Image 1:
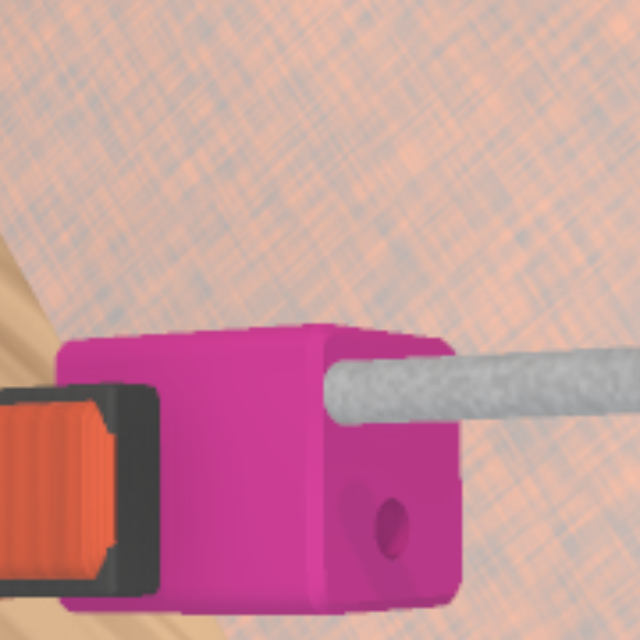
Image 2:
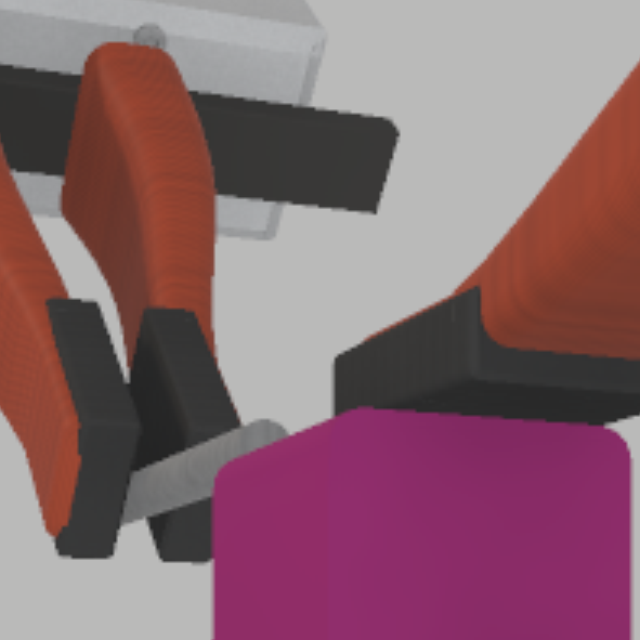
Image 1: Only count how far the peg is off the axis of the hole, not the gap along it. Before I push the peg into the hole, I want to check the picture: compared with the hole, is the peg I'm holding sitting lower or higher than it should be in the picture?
higher
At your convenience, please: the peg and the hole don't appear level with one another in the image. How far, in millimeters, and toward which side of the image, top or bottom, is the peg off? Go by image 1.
Toward the top, 11.9 mm
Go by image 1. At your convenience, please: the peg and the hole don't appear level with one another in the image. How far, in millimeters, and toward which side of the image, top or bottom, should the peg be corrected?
Toward the bottom, 11.9 mm
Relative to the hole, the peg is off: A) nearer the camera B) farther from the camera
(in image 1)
A
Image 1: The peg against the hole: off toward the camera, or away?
toward the camera
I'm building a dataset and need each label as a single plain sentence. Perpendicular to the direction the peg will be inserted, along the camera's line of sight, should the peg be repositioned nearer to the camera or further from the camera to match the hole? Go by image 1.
It should be repositioned further from the camera.
